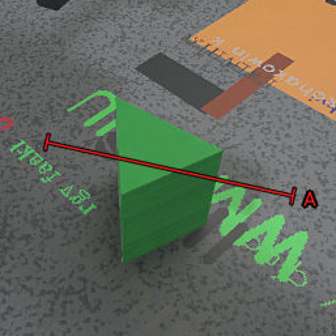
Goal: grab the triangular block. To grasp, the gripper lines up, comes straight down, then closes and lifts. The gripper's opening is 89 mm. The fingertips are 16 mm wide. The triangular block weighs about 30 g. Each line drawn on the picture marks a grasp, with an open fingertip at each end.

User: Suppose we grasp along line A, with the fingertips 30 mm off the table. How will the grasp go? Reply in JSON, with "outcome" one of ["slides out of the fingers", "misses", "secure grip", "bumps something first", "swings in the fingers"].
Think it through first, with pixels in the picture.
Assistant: Open fingertips: (46, 142) and (292, 196)
Way in: clear.
The fingers overlap it by 14 mm from their tips.
Width at the pads: 37 mm
Once gripped, the pads press on it about 10° from head-on.
Weight: about 30 g
Center of mass: (150, 184), 5 mm horizontally from the middle of where it's gripped
The pads can hold that.
Answer: {"outcome": "secure grip"}
